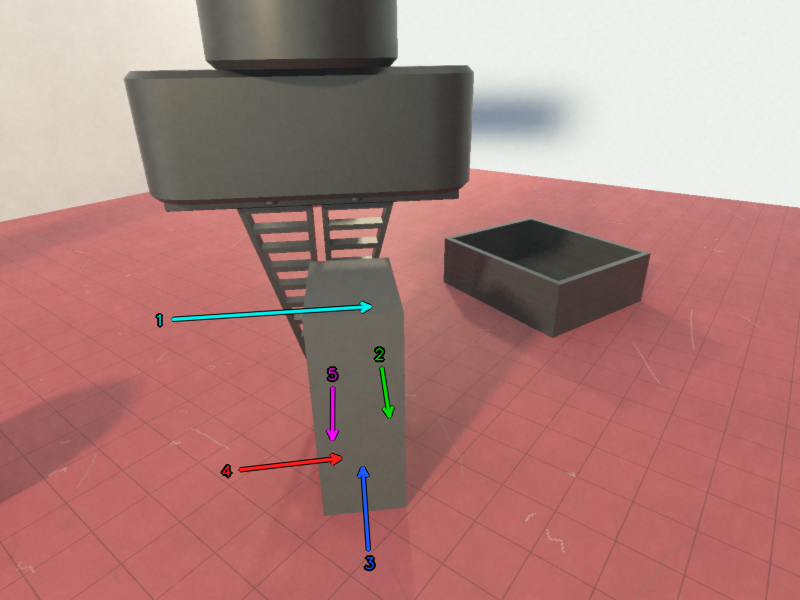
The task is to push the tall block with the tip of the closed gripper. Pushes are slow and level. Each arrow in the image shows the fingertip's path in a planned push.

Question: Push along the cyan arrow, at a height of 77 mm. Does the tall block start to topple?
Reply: Yes.
